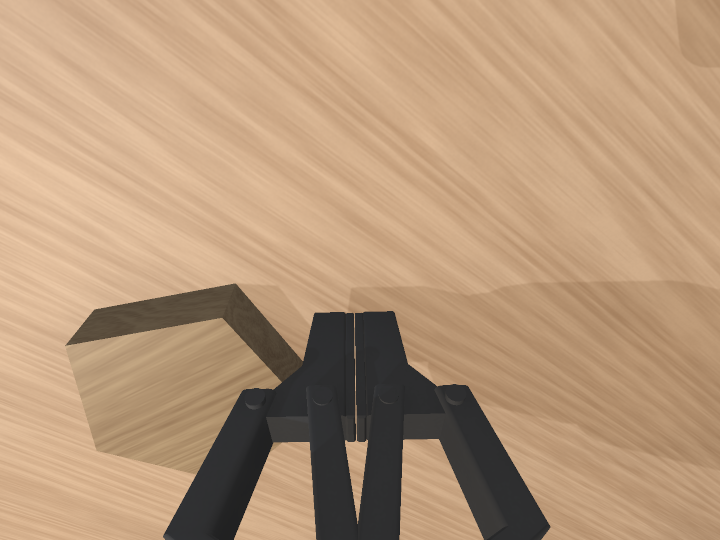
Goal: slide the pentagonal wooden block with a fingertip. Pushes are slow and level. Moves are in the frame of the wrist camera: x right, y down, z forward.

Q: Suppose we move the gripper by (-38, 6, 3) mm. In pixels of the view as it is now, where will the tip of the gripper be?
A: (224, 346)

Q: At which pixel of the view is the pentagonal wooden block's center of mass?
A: (196, 388)

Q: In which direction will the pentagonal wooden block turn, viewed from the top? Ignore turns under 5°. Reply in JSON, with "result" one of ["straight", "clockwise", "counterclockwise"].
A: {"result": "counterclockwise"}

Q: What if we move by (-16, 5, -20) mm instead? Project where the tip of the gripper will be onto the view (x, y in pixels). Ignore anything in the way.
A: (287, 356)

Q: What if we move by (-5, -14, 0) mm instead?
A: (335, 277)
